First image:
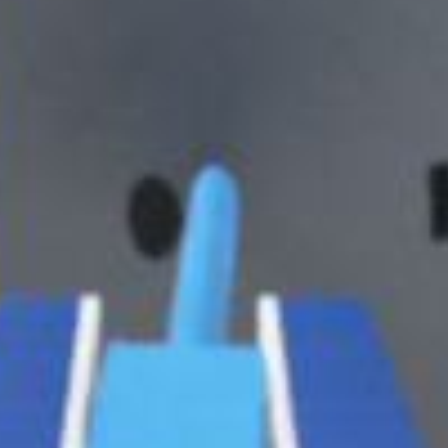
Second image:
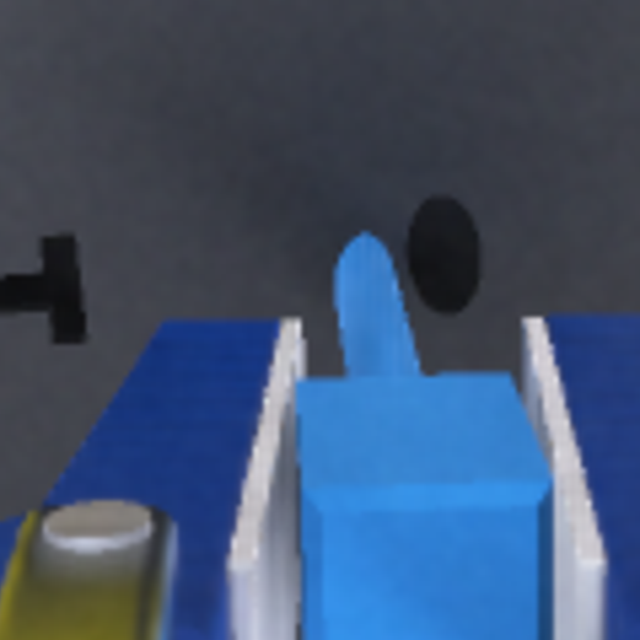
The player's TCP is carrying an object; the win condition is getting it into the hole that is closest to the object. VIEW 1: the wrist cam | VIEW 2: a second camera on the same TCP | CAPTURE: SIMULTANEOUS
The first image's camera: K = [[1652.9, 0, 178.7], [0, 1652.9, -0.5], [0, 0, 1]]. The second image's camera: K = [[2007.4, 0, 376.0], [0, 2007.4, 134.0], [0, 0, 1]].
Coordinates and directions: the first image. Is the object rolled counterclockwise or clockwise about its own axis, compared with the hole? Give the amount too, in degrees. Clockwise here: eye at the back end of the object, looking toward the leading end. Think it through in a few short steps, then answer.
Across its leading end, its midline runs from [192, 204] to [237, 205]
Matched to the hole, that would run from [192, 206] to [237, 204]
So it's rolled about 4° clockwise
Answer: clockwise, 4 degrees

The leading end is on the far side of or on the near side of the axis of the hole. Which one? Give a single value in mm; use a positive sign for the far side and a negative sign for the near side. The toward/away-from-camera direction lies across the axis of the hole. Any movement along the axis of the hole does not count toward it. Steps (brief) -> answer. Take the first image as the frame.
The first image: leading end at [214, 205], hole at [154, 218]
The second image: leading end at [365, 287], hole at [444, 255]
Let g be the gap along the axis, d the offset away from the first image's camera, and s the offset to the right in the first image
s ≈ 6.7 mm
In the first image it looks -2.3 mm out along the axis: 0.37 g + 0.93 d - 0.04 s = -2.3
In the second image it looks 1.2 mm out along the axis: 0.23 g - 0.94 d - 0.27 s = 1.2
Solving: g = 1.6 mm, d = -2.8 mm
Answer: -2.8

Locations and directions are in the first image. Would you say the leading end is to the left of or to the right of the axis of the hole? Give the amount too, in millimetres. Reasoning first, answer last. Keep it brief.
Leading end at [214, 205], hole at [154, 218]
Gap along the axis ≈ 1.5 mm
Pushed straight in, it lands at [214, 200]
Its miss has a component of 58.7 px right
Scale that way ≈ 8.81 px/mm
Offset = 58.7 / 8.81 = 6.7 mm
Answer: right, 6.7 mm

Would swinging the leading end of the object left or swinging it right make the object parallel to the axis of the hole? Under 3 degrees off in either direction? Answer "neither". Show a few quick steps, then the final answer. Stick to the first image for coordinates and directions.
Leading end at [214, 205]
50 mm back along its center line: [185, 425]
If it were straight, that would be at [207, 425]
The difference has a component of 21.8 px left
At about 12.04 px/mm, that's 21.8 / 12.04 = 1.8 mm
Its back end leans asin(1.8 / 50) = 2° that way, so its leading end points right
Answer: neither

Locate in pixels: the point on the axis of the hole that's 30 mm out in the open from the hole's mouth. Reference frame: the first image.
[140, 334]

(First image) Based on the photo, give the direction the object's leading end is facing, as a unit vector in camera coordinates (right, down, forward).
[0.07, -0.25, 0.97]

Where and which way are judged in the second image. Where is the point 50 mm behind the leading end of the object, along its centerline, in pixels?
[405, 487]

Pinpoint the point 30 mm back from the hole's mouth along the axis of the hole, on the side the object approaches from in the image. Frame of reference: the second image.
[466, 352]

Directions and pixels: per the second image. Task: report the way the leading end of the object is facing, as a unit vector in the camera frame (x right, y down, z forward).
[-0.05, -0.17, 0.98]

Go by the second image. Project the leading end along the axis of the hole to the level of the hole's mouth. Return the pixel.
[364, 282]
